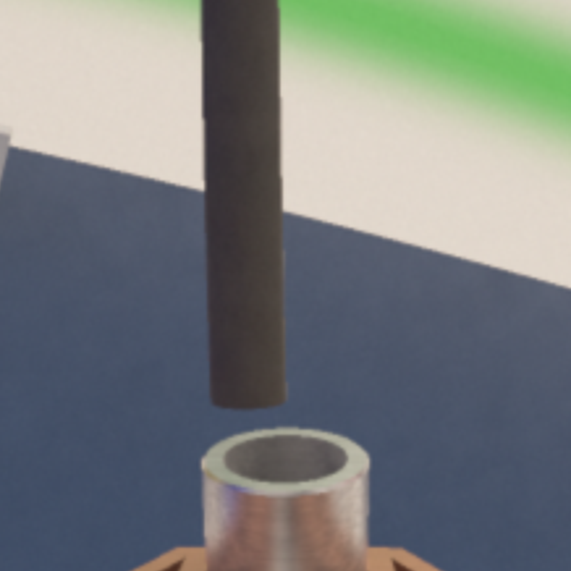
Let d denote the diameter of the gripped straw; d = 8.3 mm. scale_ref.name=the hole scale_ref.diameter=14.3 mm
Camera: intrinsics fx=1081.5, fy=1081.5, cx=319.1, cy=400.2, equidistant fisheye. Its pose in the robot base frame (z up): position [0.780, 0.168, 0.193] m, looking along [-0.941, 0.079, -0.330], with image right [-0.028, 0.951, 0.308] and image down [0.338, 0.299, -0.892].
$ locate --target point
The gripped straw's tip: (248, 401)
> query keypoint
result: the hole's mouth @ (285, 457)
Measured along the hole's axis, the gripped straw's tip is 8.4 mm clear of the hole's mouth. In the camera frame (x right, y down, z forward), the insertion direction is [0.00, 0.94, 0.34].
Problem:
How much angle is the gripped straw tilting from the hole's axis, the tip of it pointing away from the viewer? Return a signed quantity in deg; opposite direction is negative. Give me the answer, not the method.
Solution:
-7

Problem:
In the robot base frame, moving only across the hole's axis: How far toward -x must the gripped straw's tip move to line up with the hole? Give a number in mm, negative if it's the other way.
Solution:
4.2

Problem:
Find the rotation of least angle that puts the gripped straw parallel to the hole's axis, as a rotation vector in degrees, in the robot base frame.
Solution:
[-1, 7, 2]

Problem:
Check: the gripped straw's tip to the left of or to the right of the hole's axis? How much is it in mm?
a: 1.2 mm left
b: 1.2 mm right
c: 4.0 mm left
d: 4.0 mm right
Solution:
c

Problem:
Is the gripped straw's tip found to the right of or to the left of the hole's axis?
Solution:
left

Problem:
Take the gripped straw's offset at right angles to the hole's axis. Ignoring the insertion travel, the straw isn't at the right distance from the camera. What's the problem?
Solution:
It's too close to the camera.

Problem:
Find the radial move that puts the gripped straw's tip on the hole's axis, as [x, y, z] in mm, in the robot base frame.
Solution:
[-4.2, 3.5, 1.1]
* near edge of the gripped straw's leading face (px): (247, 409)
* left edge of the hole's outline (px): (223, 458)
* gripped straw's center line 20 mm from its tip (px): (243, 215)
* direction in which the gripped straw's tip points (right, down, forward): [0.01, 0.98, 0.22]
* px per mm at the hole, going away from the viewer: 3.4
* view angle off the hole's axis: 67°
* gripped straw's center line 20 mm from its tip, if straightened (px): (244, 218)
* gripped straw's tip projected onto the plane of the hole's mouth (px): (250, 471)
